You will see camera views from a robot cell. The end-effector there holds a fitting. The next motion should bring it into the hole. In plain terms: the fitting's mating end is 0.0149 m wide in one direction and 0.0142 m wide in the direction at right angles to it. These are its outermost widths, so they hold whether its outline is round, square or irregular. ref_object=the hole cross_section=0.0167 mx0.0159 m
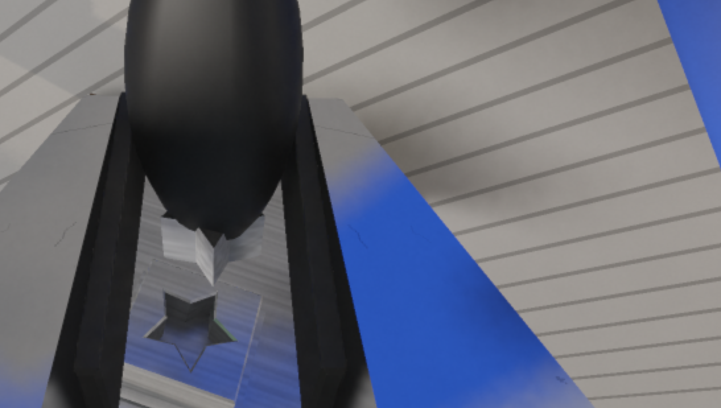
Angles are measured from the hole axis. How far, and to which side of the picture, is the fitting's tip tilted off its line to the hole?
8.1° to the right

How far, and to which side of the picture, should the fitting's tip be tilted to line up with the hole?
8.1° to the left

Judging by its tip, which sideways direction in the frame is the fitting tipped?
Right

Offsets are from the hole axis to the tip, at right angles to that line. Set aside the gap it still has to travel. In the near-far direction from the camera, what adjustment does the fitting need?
Move it farther from the camera.

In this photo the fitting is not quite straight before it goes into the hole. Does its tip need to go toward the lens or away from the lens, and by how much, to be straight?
Toward the lens, 4.0°

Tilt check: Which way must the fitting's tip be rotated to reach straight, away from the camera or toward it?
The tip must be rotated 4.0° toward the camera.
